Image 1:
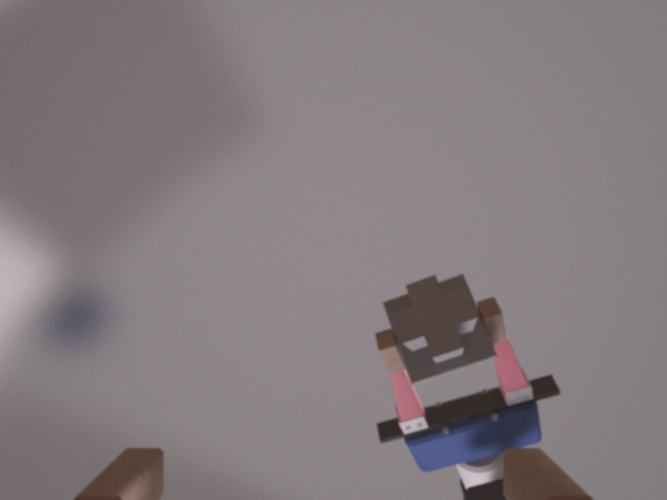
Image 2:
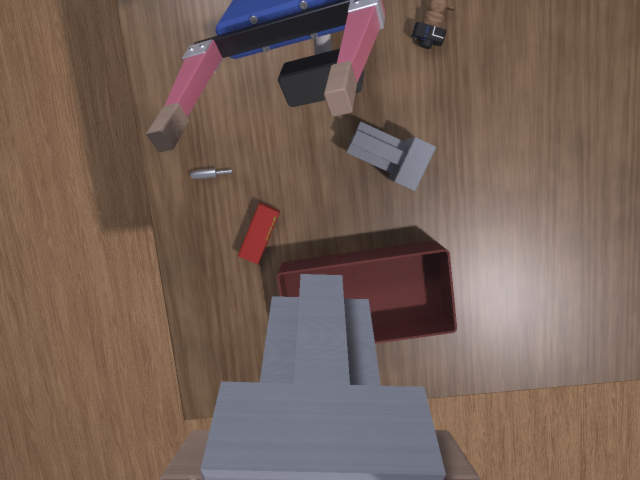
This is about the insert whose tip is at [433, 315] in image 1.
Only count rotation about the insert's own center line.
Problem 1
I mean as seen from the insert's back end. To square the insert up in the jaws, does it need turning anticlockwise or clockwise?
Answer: Anticlockwise
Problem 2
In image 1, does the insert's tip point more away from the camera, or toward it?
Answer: Toward
